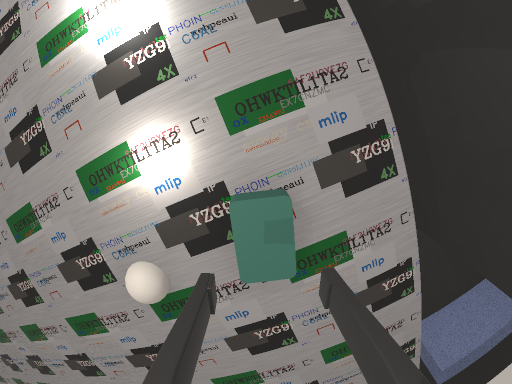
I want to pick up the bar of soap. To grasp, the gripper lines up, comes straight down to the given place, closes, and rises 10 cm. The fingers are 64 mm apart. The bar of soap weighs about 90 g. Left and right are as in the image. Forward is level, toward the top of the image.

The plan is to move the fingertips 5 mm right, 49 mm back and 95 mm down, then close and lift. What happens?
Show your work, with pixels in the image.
Open fingertips: (234, 272) and (297, 269)
Their height above the table: 10 mm
Way in: clear.
The fingers overlap it by 15 mm from their tips.
Width at the pads: 54 mm
Once gripped, the pads press on it head-on.
Weight: about 90 g
Center of mass: (263, 237), 38 mm horizontally from the middle of where it's gripped
The pads can hold that.
Answer: It's held firmly, and lifts cleanly.

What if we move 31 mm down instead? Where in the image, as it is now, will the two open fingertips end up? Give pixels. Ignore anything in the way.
(220, 261) and (309, 257)

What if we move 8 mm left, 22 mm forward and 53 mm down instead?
(211, 221) and (295, 219)
